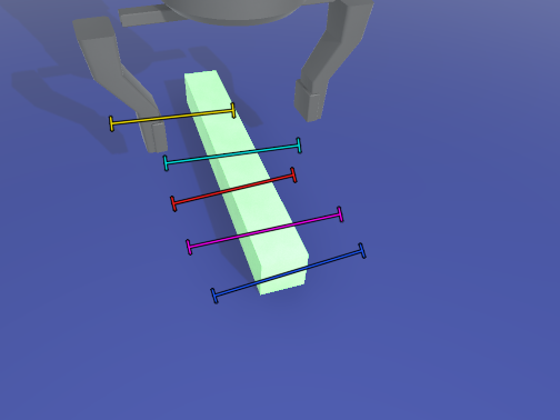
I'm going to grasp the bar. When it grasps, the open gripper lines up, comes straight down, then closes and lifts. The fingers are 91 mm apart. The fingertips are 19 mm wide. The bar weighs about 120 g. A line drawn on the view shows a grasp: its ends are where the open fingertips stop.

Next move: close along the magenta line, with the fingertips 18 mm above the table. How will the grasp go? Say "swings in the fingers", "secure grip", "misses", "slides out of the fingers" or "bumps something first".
secure grip
